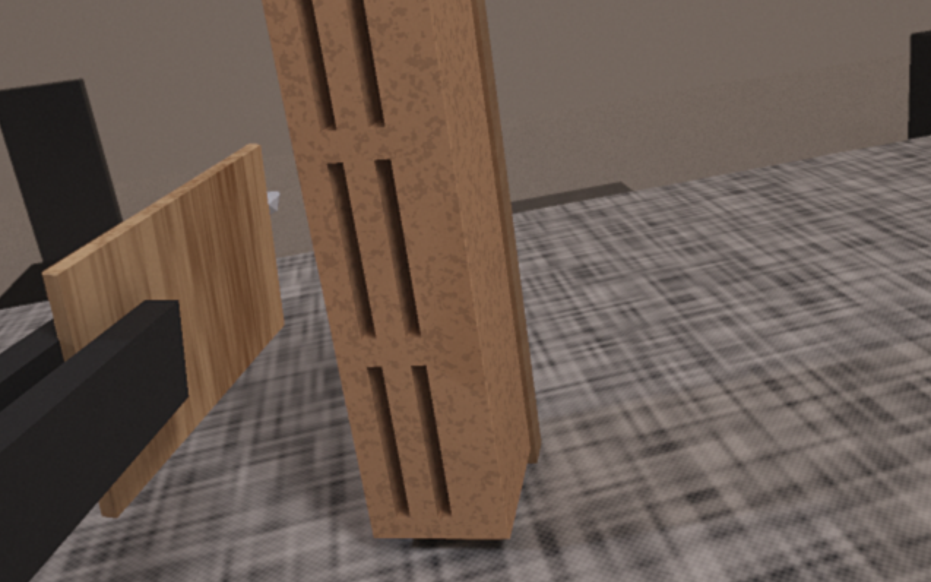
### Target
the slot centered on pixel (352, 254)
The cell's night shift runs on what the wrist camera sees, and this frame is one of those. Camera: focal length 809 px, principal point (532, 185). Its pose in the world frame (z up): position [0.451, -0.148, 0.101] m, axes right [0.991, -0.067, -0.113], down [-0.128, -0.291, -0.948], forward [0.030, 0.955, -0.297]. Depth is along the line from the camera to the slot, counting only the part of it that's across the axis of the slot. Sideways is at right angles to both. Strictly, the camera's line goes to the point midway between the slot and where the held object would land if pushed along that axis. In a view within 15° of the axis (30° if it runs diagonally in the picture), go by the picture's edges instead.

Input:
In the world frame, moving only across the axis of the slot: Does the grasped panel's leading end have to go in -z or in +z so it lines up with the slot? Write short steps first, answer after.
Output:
Move down in the image ≈ 15.0 mm, along [0.60, -0.12, -0.79]
Move away from the camera ≈ -5.8 mm, along [-0.78, 0.16, -0.61]
z: 15.0 × -0.79 + -5.8 × -0.61 = -8.3 mm
=> -z
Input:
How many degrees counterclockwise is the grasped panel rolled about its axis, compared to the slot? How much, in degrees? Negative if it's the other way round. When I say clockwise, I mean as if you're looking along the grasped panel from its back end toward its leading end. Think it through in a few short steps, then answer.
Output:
Across its leading end, its midline runs from (255, 144) to (279, 323)
Matched to the slot, that would run from (244, 144) to (288, 324)
So it's rolled about 6° clockwise
=> -6
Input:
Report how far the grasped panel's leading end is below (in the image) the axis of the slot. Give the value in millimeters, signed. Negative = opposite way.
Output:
-15.0
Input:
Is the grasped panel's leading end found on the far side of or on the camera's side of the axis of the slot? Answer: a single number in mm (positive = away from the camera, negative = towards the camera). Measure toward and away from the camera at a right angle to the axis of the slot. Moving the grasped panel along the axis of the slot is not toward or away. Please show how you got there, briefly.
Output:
Leading end at (267, 237), slot at (352, 254)
Gap along the axis ≈ 8.9 mm
Pushed straight in, it lands at (286, 222)
Its miss has a component of 23.5 px away from the camera
Scale that way ≈ 4.01 px/mm
Offset = 23.5 / 4.01 = 5.9 mm
=> 5.9
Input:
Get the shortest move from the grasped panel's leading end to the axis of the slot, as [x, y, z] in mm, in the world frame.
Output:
[13.5, -2.8, -8.3]
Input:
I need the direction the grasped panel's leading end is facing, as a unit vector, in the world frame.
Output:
[0.22, 0.97, 0.03]
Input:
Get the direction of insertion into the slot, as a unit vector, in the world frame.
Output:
[0.20, 0.98, 0.00]
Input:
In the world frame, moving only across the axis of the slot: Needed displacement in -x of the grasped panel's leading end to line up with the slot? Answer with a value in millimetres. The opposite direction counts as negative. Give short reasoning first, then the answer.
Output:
Move down in the image ≈ 15.0 mm, along [0.60, -0.12, -0.79]
Move away from the camera ≈ -5.8 mm, along [-0.78, 0.16, -0.61]
x: 15.0 × 0.6 + -5.8 × -0.78 = 13.5 mm
=> -13.5
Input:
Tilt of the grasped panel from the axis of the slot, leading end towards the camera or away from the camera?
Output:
towards
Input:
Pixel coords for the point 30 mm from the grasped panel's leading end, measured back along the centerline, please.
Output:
(189, 307)
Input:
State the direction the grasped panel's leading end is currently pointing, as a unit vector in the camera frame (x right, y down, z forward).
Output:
[0.15, -0.34, 0.93]
